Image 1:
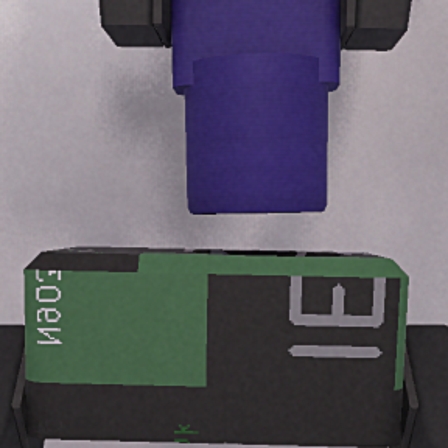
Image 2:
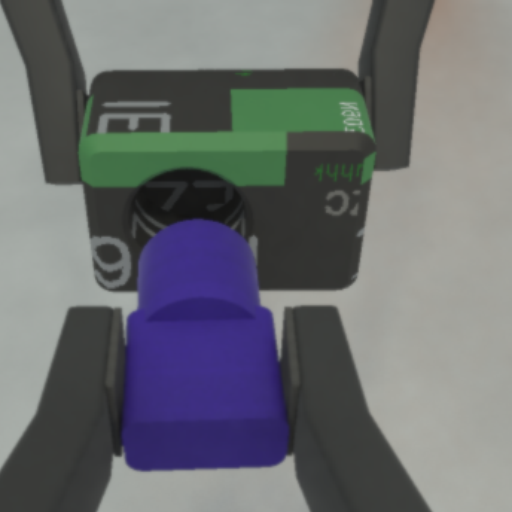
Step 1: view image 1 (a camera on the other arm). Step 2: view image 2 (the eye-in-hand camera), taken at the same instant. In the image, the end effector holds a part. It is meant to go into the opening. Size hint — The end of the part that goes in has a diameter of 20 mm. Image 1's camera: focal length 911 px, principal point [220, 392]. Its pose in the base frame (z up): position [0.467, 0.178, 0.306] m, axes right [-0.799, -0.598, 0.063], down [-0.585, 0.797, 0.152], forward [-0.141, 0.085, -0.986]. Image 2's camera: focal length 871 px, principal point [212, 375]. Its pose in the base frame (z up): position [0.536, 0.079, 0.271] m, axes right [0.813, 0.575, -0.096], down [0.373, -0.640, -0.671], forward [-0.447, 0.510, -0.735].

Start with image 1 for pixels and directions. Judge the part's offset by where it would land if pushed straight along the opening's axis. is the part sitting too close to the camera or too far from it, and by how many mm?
too far from the camera, 4.7 mm
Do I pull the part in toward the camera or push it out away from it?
Pull it in toward the camera, 4.7 mm.
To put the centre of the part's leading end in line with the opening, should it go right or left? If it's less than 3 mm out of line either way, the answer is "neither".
neither
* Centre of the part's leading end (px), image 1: [257, 212]
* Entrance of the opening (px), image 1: [267, 253]
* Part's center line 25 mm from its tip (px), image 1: [255, 28]
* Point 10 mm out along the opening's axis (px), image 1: [269, 179]
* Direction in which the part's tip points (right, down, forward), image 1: [0.02, 0.98, 0.18]
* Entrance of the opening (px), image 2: [188, 223]
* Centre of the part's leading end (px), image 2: [196, 265]
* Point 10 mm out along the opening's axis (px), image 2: [187, 260]
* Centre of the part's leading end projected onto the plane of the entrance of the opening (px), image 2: [197, 245]
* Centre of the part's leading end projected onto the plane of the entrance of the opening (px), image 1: [256, 252]
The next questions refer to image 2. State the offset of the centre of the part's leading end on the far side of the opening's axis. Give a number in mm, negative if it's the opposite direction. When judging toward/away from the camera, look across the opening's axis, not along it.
4.7
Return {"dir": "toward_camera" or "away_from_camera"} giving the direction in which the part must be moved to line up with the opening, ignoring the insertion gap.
{"dir": "toward_camera"}
